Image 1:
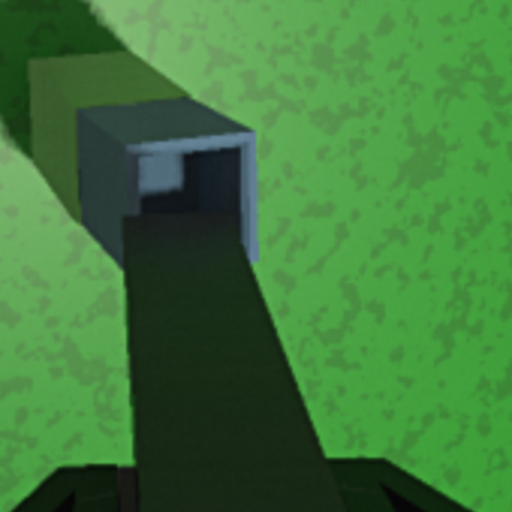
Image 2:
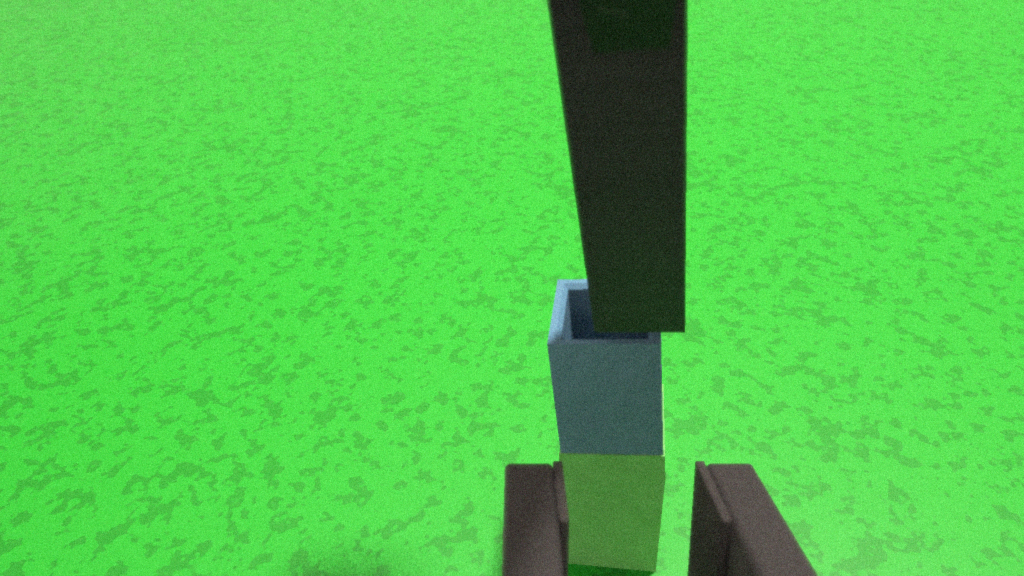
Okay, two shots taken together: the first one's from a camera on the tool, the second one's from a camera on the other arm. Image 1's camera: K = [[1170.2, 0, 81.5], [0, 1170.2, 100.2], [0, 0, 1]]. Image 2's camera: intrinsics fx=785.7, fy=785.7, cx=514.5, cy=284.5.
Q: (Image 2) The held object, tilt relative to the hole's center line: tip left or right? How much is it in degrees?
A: 1° right
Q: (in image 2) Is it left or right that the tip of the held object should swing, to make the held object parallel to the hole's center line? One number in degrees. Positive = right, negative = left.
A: -1
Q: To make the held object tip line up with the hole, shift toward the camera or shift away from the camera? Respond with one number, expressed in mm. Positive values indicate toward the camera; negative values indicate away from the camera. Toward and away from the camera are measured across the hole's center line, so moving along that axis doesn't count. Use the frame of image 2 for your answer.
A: -5.0
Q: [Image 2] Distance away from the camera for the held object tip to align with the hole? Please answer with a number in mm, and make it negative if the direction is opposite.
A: 5.0
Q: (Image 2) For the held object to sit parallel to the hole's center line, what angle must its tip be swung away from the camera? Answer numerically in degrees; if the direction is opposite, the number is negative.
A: -15
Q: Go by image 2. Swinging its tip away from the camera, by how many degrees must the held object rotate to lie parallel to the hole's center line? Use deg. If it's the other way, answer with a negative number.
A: -15
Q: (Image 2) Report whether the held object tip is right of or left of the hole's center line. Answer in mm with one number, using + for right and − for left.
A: 5.9
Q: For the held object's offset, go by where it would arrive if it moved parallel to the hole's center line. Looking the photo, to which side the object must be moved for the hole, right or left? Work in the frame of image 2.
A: Left
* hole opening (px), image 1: [193, 205]
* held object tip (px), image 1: [177, 265]
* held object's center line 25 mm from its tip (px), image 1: [191, 337]
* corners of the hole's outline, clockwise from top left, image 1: [139, 158], [242, 147], [244, 249], [144, 263]
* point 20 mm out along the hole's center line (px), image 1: [249, 248]
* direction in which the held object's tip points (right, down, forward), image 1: [0.02, -0.19, 0.98]
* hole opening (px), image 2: [606, 309]
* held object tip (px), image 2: [639, 297]
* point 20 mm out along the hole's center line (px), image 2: [599, 211]
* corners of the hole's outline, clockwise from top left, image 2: [567, 285], [648, 284], [648, 335], [560, 336]
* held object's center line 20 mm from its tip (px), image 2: [634, 213]
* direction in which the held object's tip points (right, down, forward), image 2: [0.16, 0.63, 0.76]
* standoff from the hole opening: 6.0 mm
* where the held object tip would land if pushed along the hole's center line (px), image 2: [640, 325]
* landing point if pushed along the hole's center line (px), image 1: [163, 251]
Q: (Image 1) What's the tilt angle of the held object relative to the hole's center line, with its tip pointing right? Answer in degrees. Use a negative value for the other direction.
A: 15
